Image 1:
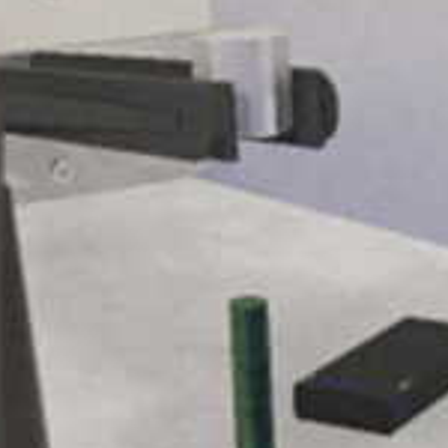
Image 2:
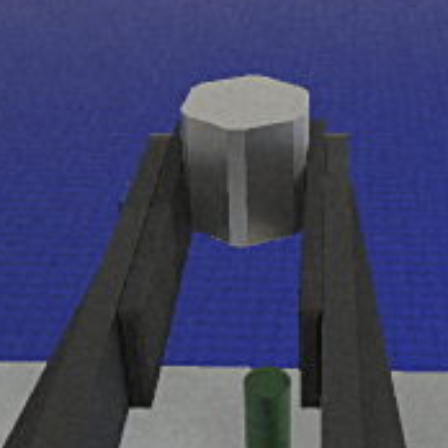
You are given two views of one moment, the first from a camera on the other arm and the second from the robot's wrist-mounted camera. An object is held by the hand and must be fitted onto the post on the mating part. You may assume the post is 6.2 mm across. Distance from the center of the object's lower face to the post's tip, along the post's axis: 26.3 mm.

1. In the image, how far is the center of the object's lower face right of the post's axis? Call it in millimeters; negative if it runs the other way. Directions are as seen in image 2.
-1.7

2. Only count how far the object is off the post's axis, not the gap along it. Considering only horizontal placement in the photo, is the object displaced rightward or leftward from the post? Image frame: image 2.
It's displaced leftward.
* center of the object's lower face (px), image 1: (244, 130)
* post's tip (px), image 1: (248, 301)
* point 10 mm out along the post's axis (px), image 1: (245, 237)
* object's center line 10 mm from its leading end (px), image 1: (241, 65)
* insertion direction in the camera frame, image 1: [0.06, 0.99, 0.13]
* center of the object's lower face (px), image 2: (249, 214)
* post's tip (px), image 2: (267, 381)
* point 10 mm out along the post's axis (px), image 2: (265, 319)
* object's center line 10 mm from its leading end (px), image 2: (247, 138)
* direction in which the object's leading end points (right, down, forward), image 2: [-0.02, 0.91, 0.42]
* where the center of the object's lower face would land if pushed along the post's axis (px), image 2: (253, 388)
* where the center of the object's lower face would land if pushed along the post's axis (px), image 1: (252, 297)
